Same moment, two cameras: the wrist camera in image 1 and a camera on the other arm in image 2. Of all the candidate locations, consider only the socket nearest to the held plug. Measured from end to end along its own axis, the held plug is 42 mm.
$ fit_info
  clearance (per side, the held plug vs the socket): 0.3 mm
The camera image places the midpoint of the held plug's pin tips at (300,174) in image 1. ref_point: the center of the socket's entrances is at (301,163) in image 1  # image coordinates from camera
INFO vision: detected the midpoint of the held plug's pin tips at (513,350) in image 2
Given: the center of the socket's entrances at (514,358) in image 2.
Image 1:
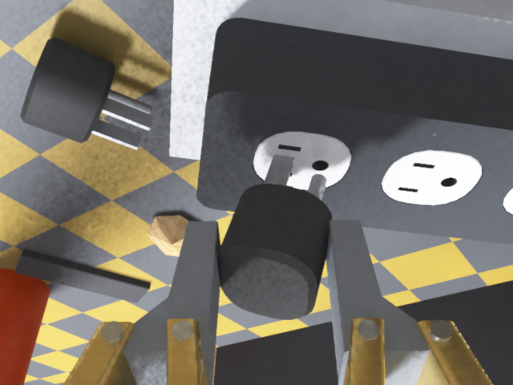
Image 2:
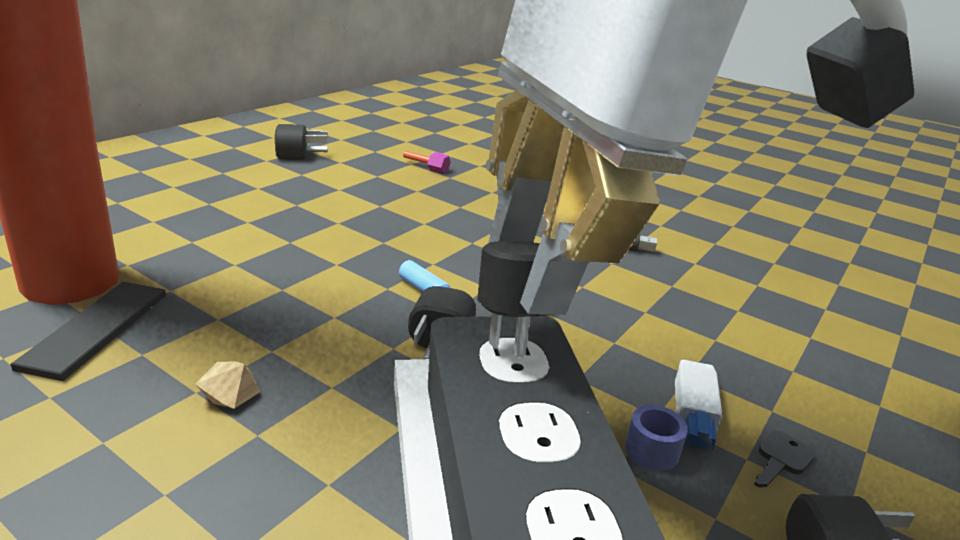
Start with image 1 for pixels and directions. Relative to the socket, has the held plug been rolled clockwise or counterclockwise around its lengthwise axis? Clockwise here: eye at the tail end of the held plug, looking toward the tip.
counterclockwise

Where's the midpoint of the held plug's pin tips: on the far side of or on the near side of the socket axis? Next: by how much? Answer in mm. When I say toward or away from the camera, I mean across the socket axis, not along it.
far side, 0.8 mm

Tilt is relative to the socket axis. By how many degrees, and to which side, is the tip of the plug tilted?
13° to the right

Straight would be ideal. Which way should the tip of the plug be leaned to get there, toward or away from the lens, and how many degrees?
Toward the lens, 6°

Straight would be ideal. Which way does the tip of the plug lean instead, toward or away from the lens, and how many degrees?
Away from the lens, 6°
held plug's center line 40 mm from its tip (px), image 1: (266,282)
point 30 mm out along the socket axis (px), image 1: (302,247)
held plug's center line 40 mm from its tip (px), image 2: (523,253)
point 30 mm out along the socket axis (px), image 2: (522,294)
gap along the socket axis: 3.8 mm
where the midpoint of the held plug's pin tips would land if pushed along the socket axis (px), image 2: (512,358)
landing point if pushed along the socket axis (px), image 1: (300,165)
